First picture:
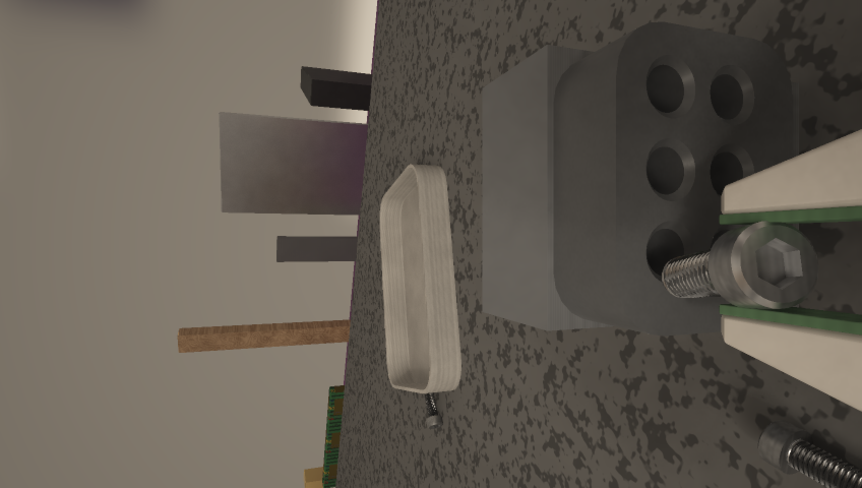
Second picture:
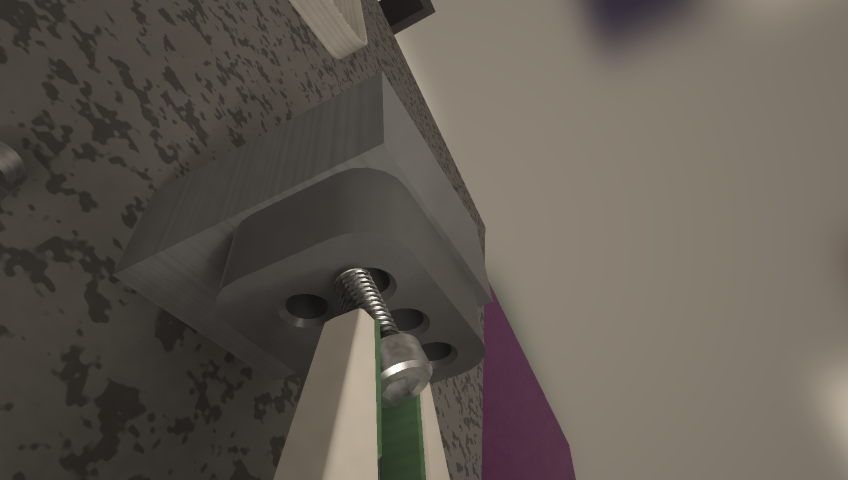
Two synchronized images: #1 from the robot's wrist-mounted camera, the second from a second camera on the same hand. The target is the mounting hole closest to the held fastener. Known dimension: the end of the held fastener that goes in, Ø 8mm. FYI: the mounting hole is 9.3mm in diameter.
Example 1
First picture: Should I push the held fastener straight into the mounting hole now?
Not yet. Tilt the held fastener's rear end 7° toward the bottom of the picture and 19° away from the viewer, pivoting on its tip. Move the held fastener 0.46 cm toward the top of the picture and 0.12 cm toward the viewer. Then slide it straight in.
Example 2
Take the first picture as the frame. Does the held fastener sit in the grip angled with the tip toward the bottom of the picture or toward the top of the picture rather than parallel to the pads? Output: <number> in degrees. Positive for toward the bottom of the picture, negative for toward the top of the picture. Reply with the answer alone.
8
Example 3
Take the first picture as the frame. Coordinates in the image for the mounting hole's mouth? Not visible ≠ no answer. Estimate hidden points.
(671, 252)
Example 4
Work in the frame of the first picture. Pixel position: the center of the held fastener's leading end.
(681, 277)
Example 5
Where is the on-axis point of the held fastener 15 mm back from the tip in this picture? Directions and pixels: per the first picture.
(728, 270)
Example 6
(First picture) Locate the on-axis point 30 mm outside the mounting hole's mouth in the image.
(844, 256)
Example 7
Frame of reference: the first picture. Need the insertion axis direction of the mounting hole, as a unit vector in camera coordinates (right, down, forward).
[-0.34, 0.00, 0.94]
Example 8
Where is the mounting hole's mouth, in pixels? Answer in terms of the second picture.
(368, 286)
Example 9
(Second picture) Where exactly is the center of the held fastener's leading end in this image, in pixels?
(352, 280)
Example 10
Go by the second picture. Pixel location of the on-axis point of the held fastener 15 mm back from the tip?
(377, 336)
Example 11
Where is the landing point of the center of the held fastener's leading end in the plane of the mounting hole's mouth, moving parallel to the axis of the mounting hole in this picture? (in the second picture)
(352, 275)
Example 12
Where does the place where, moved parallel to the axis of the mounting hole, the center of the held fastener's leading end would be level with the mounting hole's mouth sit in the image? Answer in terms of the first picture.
(675, 277)
